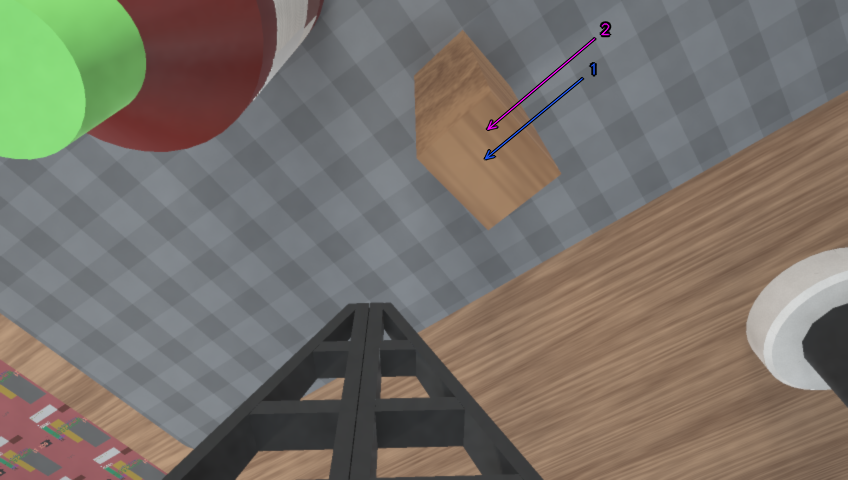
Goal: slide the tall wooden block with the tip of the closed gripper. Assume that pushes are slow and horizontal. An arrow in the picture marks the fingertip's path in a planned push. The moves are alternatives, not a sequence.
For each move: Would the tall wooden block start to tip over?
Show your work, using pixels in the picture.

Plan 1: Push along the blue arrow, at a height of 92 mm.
Center of mass: (473, 115)
Path: (582, 78) to (485, 158)
The push is 92 mm up, and the edge of the base is 15 mm past the center of mass.
Tipping takes table friction over about 0.2, and most tables have more.
Answer: Yes

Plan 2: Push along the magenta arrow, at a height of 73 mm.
Center of mass: (473, 115)
Path: (594, 38) to (488, 129)
The push is 73 mm up, and the edge of the base is 15 mm past the center of mass.
Tipping takes table friction over about 0.2, and most tables have more.
Answer: Yes
